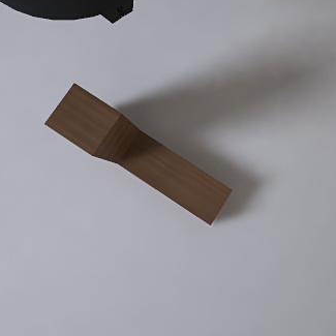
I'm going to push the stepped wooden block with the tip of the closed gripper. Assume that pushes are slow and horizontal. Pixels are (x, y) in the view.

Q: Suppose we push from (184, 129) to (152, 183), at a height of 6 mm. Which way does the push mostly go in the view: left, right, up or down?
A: down

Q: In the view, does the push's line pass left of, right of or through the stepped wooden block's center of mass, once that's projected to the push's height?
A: Right of it

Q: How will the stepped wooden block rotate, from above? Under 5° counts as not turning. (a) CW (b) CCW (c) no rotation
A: a
